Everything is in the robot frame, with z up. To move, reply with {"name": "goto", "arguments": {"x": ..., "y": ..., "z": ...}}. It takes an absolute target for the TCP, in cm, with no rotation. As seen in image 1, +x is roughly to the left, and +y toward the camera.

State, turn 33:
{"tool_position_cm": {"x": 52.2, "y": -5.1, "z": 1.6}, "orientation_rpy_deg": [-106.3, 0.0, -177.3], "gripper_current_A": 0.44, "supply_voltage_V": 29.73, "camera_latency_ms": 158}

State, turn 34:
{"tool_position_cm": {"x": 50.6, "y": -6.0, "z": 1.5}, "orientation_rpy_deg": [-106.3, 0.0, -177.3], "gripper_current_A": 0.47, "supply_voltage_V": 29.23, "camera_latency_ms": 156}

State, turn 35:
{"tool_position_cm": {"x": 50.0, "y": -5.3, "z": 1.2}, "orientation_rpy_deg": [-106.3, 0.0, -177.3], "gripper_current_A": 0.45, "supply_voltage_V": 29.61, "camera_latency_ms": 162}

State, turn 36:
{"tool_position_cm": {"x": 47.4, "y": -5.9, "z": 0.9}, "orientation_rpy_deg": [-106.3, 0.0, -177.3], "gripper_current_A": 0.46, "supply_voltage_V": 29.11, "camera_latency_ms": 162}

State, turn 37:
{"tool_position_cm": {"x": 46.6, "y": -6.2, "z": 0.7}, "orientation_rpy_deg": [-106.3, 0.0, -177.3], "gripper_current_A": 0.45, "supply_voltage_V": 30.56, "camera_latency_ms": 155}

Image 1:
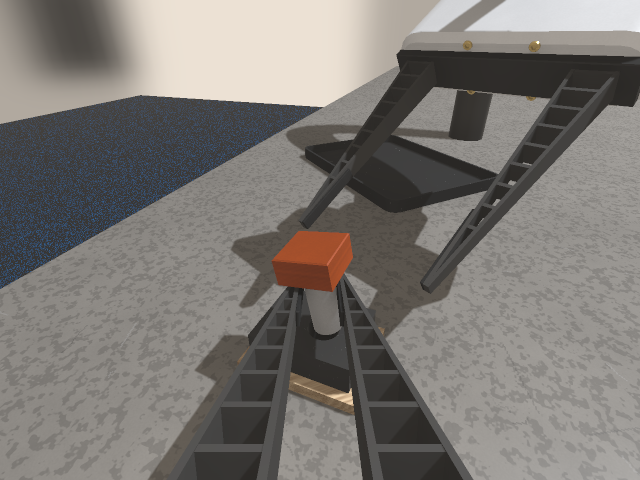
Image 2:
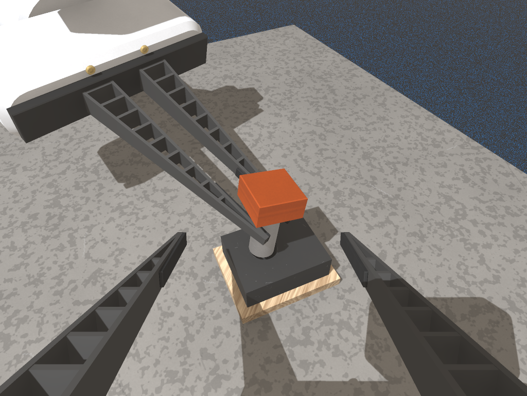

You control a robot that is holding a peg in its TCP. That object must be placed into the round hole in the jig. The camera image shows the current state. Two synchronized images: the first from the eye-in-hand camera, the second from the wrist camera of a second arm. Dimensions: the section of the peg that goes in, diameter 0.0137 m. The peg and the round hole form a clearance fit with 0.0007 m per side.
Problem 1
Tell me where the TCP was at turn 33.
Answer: {"x": 52.2, "y": -5.1, "z": 1.6}
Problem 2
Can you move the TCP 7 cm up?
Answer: {"name": "goto", "arguments": {"x": 46.6, "y": -6.2, "z": 7.7}}
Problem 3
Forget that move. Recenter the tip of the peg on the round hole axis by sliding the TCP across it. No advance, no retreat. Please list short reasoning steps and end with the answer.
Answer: Now at {"x": 46.6, "y": -6.2, "z": 0.7}
Move by {"x": 0.2, "y": 0.0, "z": 0.0}
x: 46.6 + 0.2 = 46.8
y: -6.2 + 0.0 = -6.2
z: 0.7 + 0.0 = 0.7
Answer: {"name": "goto", "arguments": {"x": 46.8, "y": -6.2, "z": 0.7}}
